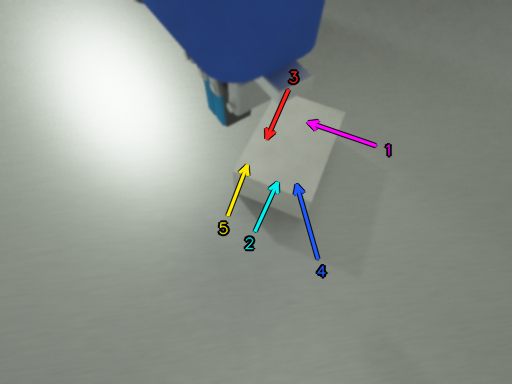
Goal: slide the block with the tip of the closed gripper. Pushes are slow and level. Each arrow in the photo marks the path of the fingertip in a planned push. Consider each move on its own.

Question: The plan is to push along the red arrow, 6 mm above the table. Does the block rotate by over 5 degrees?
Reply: Yes.

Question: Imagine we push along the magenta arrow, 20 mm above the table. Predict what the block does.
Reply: It slides, and turns counterclockwise by about 40° (seen from above).
